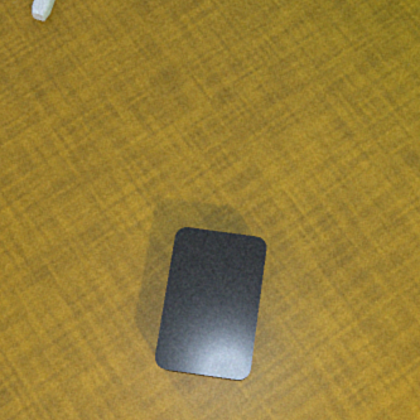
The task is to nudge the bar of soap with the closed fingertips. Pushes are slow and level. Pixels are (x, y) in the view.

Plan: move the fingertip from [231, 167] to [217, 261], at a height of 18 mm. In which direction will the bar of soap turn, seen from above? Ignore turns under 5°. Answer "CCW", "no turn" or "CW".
no turn
